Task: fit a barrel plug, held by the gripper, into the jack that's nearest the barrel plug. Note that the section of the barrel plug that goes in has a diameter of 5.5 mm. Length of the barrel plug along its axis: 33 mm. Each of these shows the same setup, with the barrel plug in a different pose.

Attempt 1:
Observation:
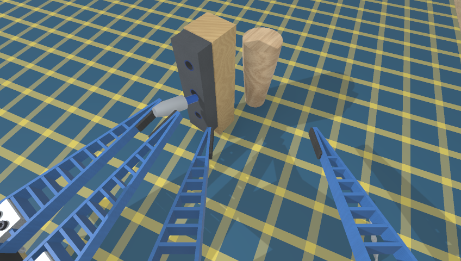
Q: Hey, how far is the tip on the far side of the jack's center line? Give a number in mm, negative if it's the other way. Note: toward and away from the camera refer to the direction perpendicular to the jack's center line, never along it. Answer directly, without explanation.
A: -1
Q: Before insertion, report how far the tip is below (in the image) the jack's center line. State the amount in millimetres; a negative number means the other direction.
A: +3
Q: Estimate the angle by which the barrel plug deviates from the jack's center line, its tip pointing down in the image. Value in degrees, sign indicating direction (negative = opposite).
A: +18
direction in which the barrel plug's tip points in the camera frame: [0.76, -0.37, 0.53]

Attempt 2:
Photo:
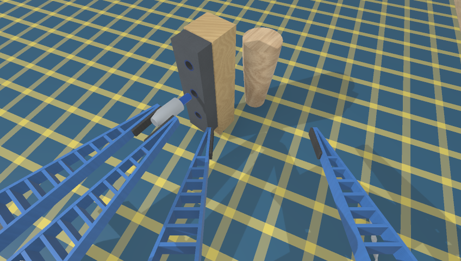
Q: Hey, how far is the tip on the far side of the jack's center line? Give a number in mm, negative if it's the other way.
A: -1
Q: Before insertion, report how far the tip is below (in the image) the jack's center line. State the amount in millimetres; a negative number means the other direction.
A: -1
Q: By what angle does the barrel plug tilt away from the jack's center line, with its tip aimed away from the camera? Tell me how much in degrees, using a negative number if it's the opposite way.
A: +5
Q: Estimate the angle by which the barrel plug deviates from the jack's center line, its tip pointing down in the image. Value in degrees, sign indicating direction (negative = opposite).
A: +2
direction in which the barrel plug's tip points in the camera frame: [0.60, -0.60, 0.53]

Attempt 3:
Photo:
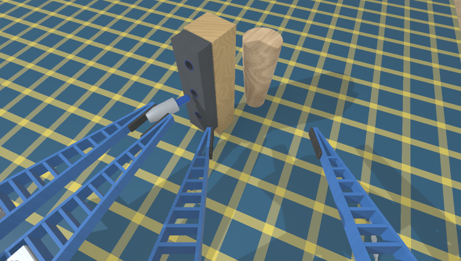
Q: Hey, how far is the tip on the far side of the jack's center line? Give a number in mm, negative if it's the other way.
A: +4
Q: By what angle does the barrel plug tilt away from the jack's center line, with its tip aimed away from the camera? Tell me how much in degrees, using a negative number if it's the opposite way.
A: -10
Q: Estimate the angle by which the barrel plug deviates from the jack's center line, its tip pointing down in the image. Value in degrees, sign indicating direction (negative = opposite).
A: +12
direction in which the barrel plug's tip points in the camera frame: [0.81, -0.50, 0.32]
